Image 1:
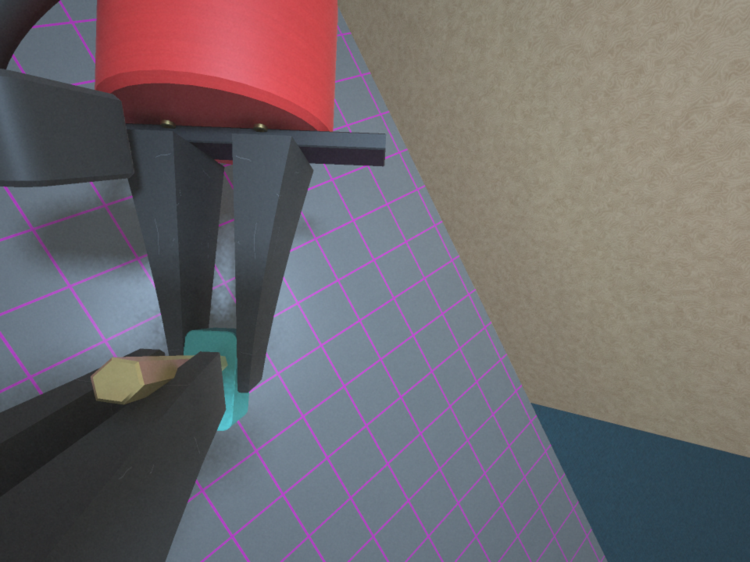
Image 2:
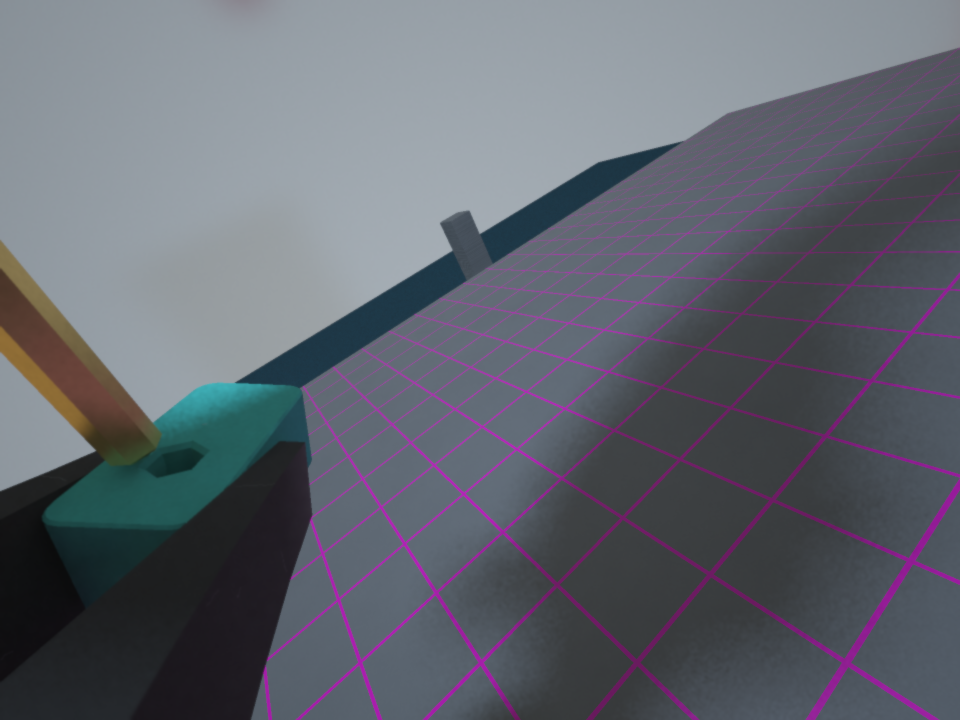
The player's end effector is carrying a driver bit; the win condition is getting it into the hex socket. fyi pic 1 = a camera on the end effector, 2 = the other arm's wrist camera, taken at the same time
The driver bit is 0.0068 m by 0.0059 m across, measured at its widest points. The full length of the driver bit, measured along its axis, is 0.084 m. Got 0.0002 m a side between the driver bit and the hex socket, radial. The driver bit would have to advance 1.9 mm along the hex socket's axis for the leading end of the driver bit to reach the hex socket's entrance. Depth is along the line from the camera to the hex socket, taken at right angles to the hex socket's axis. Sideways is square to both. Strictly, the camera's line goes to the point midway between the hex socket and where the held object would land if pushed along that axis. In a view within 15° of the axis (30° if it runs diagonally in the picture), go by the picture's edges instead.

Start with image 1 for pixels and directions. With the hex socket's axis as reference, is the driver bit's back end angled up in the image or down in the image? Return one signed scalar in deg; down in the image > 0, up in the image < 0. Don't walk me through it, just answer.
-2

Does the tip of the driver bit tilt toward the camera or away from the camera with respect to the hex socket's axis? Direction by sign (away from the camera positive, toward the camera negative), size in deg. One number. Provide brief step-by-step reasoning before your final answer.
If it were straight, the driver bit would be seen about 26° from end-on
It's seen about 9° from end-on
Its back end leans 26 - 9 = 17° toward the camera, so its tip points away from the camera
Answer: 17

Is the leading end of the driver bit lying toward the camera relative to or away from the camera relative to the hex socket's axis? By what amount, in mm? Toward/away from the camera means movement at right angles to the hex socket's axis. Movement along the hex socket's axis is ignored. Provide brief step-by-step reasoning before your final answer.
Image 1: tip at x=218, y=363, hex socket at x=210, y=365
Image 2: tip at x=139, y=451, hex socket at x=174, y=458
Let g be the gap along the axis, d the offset away from image 1's camera, and s the offset downward in image 1
s ≈ 0.4 mm
In image 1 it looks -2.7 mm out along the axis: 0.46 g + 0.89 d = -2.7
In image 2 it looks 2.4 mm out along the axis: 0.85 g - 0.16 d + 0.5 s = 2.4
Solving: g = 1.8 mm, d = -4.0 mm
Answer: Toward, 4.0 mm

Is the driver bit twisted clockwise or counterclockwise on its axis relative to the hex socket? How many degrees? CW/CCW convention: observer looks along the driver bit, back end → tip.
Counterclockwise, 21°

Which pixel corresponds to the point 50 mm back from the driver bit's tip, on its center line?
x=182, y=369

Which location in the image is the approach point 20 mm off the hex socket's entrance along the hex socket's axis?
x=179, y=376

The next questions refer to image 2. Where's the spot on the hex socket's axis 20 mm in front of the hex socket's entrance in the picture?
x=135, y=330

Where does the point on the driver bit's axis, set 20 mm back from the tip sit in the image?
x=31, y=331

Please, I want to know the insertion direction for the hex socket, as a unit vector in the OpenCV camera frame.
[-0.04, 0.91, 0.41]

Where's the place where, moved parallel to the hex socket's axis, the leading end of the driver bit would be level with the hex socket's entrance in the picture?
x=142, y=462

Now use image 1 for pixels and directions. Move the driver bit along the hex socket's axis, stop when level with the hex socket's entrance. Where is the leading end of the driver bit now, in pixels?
x=220, y=362
